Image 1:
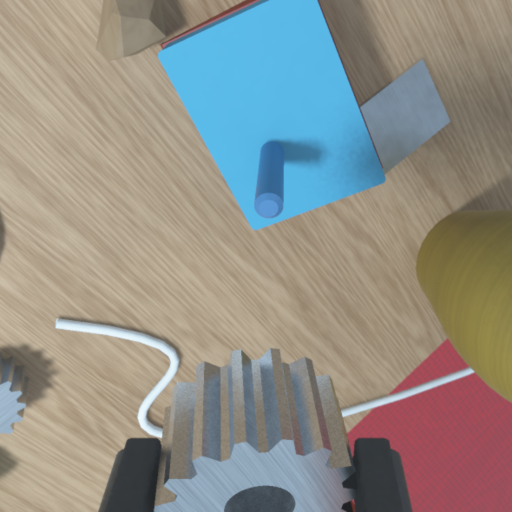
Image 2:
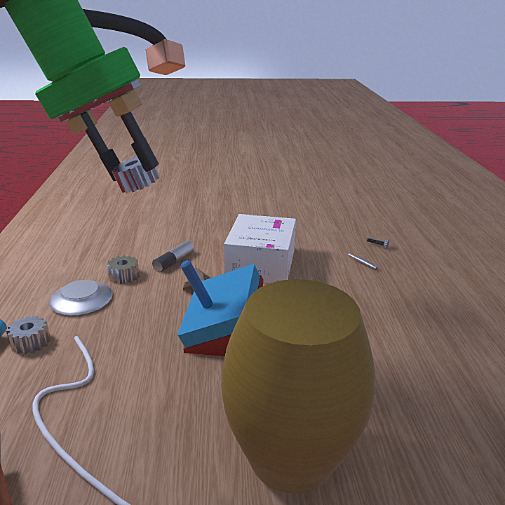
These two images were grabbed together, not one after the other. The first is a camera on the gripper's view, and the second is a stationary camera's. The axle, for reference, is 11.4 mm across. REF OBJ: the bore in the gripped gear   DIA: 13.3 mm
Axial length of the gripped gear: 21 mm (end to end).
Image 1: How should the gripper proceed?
Tilt the gripped gear's back end 7° left, pivoting on its leading end. Then slide it straight on.
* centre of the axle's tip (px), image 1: (268, 208)
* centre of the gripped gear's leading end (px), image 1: (252, 411)
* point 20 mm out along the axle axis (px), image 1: (266, 237)
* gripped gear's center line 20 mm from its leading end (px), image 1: (259, 503)
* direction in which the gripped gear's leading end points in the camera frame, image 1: [-0.11, -0.45, 0.89]
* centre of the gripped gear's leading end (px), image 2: (140, 183)
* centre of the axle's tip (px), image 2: (184, 262)
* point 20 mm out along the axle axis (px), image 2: (175, 246)
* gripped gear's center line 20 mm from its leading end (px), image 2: (131, 164)
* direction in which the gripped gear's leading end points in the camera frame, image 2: [0.30, 0.83, 0.47]
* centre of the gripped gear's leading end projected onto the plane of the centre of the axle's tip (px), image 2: (184, 262)
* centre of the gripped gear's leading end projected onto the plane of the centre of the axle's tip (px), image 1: (267, 208)
